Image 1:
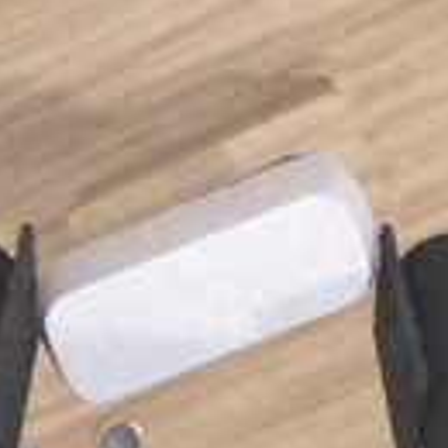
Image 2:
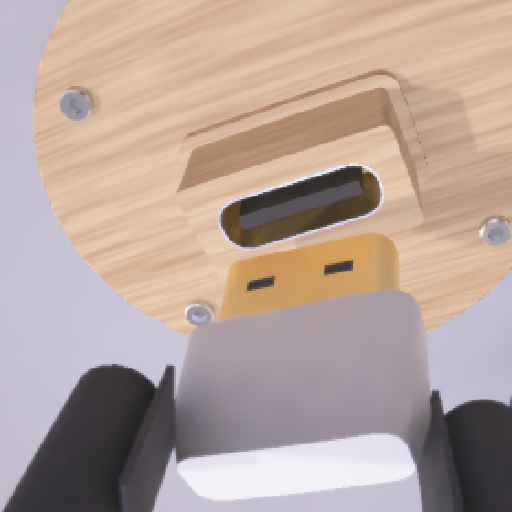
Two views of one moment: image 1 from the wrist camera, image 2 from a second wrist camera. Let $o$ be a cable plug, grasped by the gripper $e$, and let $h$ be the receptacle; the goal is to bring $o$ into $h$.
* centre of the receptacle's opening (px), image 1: (232, 222)
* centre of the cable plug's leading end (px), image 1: (208, 233)
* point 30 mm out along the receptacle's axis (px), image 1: (231, 308)
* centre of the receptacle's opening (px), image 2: (299, 208)
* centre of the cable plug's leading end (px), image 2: (311, 266)
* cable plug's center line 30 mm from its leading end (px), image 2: (294, 459)
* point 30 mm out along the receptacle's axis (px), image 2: (286, 354)
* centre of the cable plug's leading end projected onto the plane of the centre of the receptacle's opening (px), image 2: (314, 219)
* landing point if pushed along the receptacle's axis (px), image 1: (211, 206)
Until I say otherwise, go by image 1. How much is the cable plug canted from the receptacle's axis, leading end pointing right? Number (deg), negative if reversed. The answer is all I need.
-1
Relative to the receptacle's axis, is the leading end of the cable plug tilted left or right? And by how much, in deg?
left, 1°
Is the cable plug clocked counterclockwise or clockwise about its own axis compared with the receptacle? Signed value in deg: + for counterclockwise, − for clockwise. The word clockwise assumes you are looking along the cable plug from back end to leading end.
-3
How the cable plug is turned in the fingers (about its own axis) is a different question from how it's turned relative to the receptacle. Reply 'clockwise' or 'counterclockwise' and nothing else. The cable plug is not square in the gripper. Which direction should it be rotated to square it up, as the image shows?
clockwise
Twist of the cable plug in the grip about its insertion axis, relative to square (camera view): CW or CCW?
CCW
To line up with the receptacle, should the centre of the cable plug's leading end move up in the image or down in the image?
down
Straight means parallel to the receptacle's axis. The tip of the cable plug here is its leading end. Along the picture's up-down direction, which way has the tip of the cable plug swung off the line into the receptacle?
Downward
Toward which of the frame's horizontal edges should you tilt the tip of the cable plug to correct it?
Toward the top edge
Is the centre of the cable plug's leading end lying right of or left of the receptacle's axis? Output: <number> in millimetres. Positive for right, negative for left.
-2.3
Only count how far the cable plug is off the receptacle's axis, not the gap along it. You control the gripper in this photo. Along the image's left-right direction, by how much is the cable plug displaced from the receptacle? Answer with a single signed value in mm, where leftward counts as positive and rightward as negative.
+2.3 mm
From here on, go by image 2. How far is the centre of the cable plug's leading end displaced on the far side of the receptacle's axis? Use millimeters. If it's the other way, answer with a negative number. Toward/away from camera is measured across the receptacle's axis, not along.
1.8
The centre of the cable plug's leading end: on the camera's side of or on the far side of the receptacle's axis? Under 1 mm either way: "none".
far side
